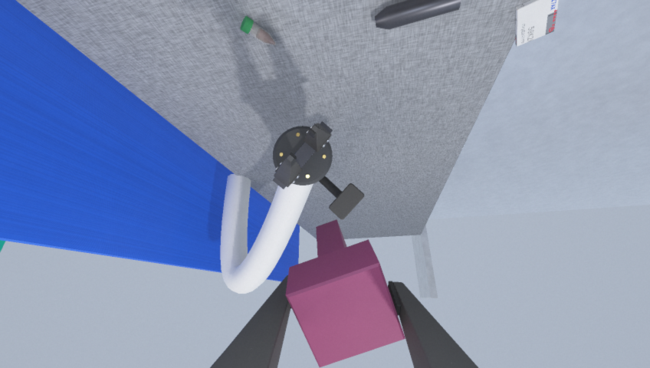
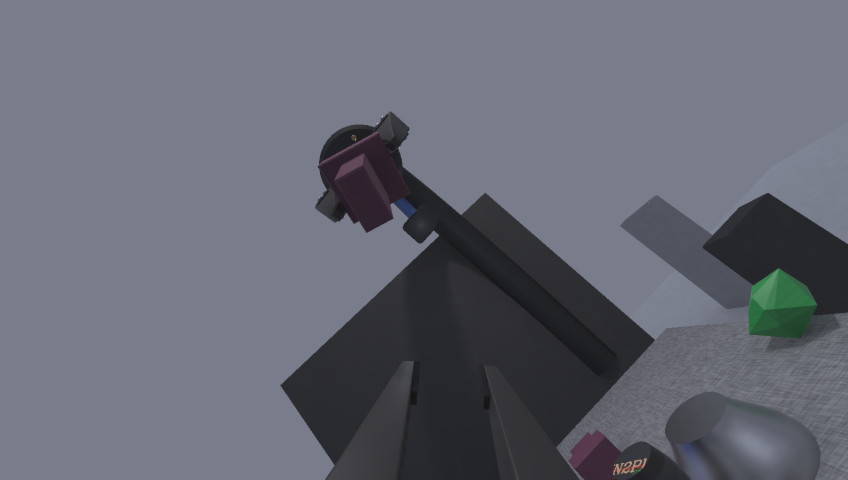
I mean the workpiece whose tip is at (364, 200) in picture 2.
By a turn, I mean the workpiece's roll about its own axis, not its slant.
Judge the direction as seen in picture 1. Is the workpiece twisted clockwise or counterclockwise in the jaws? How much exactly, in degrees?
22 deg counterclockwise

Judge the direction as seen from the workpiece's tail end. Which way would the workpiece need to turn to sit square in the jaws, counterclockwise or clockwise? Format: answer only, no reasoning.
Clockwise

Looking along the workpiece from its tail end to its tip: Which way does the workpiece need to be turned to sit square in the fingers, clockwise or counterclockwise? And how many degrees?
22 deg clockwise

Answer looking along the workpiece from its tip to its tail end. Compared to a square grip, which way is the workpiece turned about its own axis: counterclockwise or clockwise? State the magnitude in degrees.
22 deg clockwise

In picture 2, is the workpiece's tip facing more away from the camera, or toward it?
Toward
